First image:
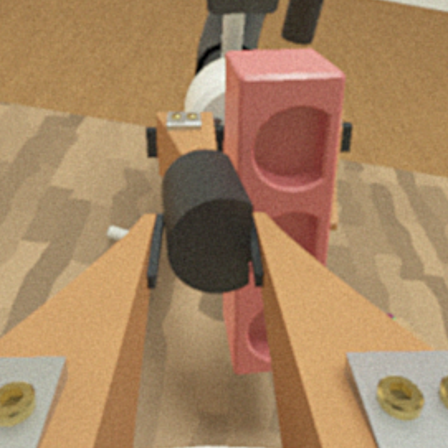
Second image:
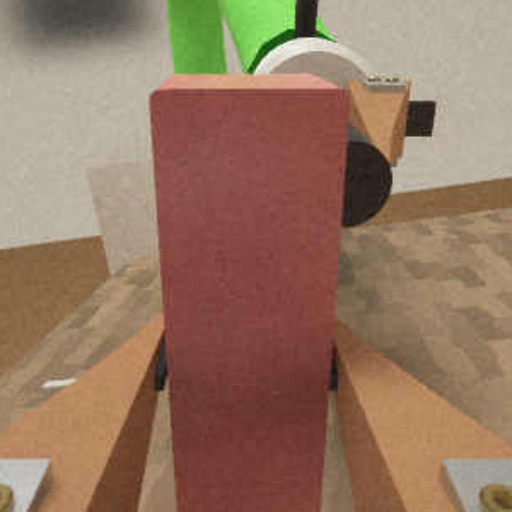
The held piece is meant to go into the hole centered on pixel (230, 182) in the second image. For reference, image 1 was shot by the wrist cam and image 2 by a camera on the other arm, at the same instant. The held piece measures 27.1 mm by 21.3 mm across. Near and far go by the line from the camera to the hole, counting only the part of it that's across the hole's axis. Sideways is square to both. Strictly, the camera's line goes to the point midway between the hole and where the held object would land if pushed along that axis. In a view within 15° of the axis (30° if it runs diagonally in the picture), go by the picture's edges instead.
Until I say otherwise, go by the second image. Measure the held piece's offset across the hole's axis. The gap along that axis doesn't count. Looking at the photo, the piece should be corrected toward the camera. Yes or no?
Yes

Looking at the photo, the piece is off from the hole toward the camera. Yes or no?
No

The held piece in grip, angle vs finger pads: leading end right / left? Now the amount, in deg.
Unclear from this view: somewhere between 28 deg left and 11 deg right. I'd look again from closer, or from another side.

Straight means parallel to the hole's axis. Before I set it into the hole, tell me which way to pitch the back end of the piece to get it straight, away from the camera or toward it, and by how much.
Away from the camera by 5°

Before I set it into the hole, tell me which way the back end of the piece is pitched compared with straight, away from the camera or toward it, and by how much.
Toward the camera by 5°

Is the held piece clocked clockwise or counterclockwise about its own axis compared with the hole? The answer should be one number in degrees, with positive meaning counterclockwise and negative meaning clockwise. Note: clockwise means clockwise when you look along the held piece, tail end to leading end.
-2

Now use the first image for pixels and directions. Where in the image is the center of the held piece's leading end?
(203, 188)

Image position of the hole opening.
(298, 149)

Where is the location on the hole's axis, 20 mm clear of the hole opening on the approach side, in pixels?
(315, 176)

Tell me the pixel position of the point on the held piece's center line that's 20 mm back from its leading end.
(212, 217)

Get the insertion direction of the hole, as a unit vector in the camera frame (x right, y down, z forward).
[-0.10, -0.38, 0.92]

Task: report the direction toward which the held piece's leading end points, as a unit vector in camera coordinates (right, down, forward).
[-0.13, -0.30, 0.95]

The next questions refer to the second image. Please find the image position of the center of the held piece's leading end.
(347, 186)

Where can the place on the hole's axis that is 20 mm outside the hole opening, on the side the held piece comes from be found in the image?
(229, 163)

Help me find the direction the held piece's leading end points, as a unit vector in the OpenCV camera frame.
[0.08, 0.44, -0.90]

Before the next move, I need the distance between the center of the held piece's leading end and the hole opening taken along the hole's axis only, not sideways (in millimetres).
14 mm

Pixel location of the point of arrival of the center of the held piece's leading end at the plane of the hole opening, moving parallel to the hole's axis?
(358, 200)

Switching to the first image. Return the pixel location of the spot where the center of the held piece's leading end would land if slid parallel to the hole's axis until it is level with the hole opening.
(199, 169)

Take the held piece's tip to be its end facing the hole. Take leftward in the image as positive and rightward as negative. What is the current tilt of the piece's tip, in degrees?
3°
